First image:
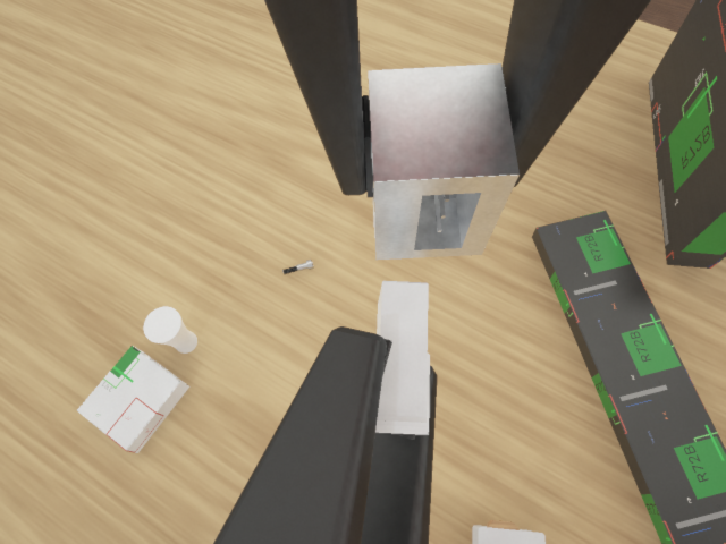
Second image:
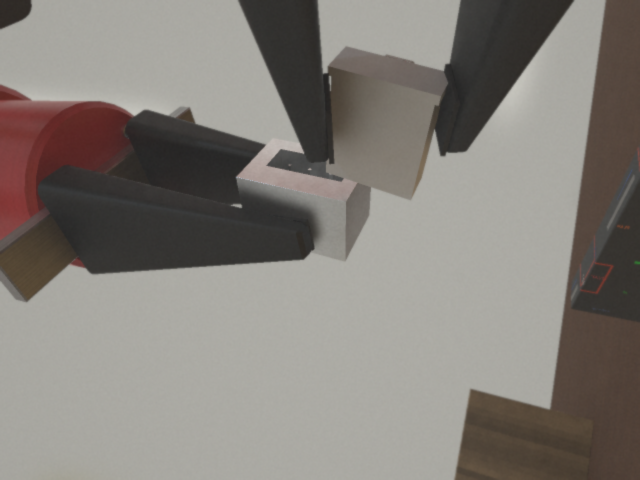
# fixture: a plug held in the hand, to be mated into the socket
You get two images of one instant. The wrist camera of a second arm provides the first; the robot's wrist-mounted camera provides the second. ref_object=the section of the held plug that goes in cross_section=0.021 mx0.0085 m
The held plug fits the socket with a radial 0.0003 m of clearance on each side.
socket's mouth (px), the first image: x=444, y=224
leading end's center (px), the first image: x=400, y=293
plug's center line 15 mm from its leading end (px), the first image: x=398, y=367
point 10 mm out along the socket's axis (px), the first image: x=449, y=279
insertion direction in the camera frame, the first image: [-0.04, -0.93, 0.35]
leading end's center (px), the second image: x=373, y=176
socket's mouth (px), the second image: x=309, y=164
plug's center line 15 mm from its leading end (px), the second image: x=382, y=122
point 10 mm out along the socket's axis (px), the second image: x=308, y=131
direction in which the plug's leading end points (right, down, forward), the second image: [-0.03, 0.66, 0.75]
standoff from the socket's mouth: 5.6 mm
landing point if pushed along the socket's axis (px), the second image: x=372, y=195
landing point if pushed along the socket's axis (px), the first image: x=399, y=268
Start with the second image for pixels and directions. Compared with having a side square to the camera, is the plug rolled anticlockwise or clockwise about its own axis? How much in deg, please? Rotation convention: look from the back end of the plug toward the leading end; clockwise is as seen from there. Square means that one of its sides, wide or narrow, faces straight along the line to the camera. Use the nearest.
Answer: 15 deg clockwise
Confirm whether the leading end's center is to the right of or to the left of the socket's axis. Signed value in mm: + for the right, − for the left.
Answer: 16.0
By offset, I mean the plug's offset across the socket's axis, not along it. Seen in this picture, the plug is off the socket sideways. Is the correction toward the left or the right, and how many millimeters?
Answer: Toward the left, 16.0 mm
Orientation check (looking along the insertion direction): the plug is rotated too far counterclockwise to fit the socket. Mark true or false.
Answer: False
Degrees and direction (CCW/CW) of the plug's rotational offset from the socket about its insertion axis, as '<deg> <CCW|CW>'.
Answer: 3 CW
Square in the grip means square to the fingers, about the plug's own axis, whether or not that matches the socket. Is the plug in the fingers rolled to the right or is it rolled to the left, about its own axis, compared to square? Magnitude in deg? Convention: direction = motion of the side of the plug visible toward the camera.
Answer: 26 deg left
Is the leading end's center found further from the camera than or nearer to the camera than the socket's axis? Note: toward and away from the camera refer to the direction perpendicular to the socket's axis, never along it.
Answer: nearer
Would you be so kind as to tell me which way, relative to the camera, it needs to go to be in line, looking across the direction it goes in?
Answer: Away from the camera
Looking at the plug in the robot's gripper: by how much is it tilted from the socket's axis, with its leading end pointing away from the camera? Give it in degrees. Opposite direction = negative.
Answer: 7
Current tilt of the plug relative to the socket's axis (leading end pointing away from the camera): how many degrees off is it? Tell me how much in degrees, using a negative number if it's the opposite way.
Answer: 7
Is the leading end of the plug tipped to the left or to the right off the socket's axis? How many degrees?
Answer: 4 deg left
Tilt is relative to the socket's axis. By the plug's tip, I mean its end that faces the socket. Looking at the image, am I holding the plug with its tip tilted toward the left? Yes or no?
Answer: Yes
